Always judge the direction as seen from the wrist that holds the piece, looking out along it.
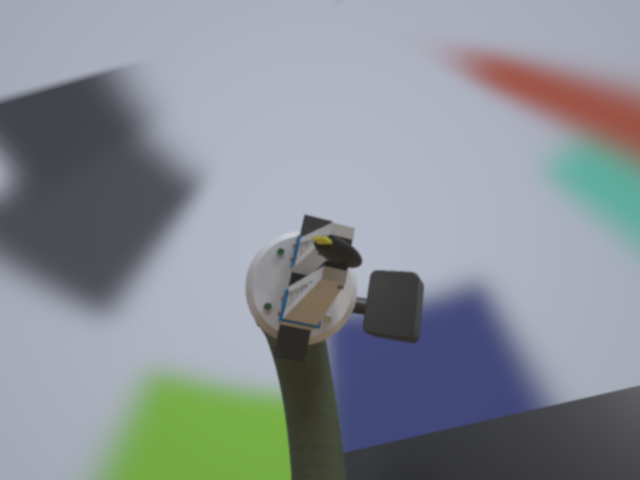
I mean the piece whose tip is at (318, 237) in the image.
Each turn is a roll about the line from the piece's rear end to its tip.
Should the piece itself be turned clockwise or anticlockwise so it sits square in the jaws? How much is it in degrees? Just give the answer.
anticlockwise, 5.4 degrees
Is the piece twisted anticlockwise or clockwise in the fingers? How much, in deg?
clockwise, 5.4 degrees
